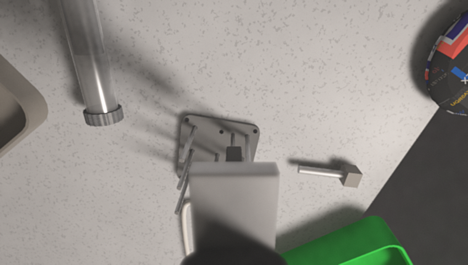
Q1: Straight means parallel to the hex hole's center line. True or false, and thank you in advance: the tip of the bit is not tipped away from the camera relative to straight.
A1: False

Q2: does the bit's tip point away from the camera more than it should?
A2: yes

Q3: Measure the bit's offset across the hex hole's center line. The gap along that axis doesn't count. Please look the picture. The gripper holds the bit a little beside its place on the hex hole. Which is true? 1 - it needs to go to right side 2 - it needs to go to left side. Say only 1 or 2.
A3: 2

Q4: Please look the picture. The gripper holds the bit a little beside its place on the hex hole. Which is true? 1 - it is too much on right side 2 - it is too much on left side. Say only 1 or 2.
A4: 1

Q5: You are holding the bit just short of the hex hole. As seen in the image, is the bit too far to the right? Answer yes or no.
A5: Yes
